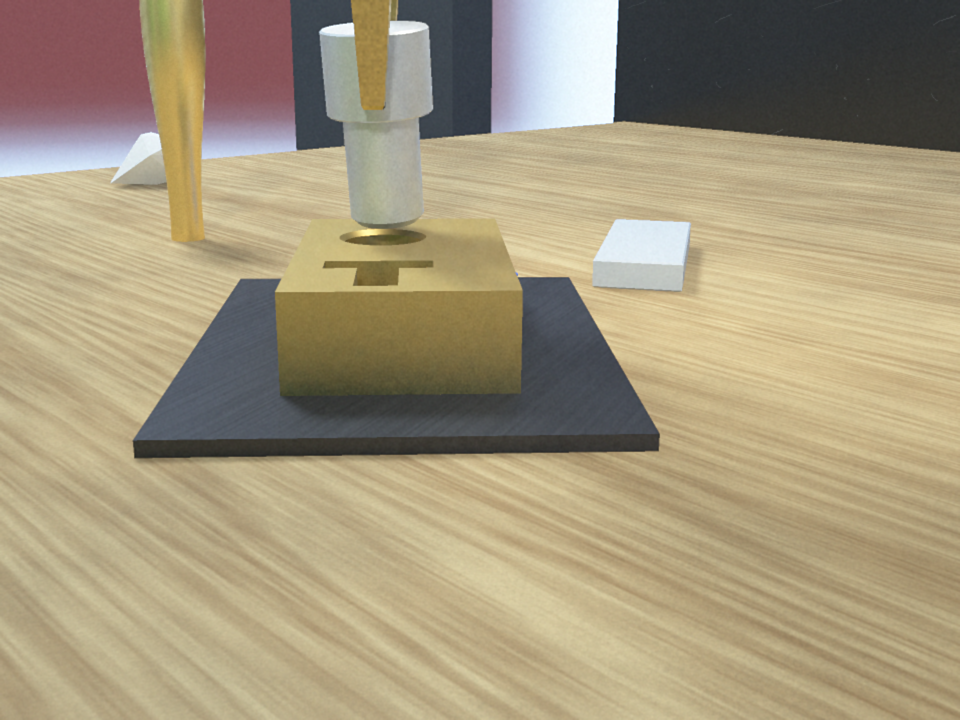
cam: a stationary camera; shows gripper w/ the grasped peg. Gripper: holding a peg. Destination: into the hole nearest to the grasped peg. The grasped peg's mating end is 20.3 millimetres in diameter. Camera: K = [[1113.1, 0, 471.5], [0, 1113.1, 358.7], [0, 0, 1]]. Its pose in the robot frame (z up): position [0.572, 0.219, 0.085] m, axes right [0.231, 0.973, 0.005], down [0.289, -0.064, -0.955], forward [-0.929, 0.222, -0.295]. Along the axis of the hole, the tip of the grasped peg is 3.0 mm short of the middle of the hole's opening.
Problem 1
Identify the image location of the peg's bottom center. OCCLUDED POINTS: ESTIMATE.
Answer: (387, 220)
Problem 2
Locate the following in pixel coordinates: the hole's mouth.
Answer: (382, 236)
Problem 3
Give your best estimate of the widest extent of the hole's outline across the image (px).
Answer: 77 px
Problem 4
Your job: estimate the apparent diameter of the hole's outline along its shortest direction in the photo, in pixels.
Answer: 15 px
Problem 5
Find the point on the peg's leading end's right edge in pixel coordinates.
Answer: (417, 218)
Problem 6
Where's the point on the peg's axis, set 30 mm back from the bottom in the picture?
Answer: (380, 111)
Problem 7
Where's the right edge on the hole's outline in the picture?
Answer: (421, 236)
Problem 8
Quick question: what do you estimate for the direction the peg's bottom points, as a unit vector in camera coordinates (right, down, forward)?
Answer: [0.04, 0.92, 0.39]
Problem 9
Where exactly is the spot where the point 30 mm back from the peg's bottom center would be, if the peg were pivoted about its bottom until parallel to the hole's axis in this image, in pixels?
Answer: (385, 110)
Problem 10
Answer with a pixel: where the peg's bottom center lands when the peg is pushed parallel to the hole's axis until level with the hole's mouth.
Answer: (388, 231)
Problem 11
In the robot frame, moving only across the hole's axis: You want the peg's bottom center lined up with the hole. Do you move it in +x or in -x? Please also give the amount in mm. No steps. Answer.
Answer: +x, 8.1 mm
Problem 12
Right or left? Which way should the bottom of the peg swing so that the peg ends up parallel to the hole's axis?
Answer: Left
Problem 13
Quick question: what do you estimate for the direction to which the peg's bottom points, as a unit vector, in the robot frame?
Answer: [-0.09, 0.07, -0.99]
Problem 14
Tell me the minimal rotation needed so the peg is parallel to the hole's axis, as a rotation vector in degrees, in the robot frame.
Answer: [-4, -5, 0]
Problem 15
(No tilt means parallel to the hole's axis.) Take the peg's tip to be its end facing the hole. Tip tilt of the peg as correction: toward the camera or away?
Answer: As correction, the tip should be tilted 5.8° toward the camera.
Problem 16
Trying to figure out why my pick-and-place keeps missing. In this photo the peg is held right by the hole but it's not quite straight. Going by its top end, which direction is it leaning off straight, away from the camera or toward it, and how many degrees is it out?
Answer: Toward the camera, 5.8°
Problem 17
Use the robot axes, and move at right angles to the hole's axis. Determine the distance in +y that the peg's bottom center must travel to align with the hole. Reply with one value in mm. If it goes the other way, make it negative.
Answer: -2.7
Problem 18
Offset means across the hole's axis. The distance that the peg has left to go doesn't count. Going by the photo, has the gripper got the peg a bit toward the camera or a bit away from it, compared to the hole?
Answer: A bit away from the camera, 8.5 mm.
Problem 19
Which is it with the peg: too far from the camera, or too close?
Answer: Too far from the camera, 8.5 mm.
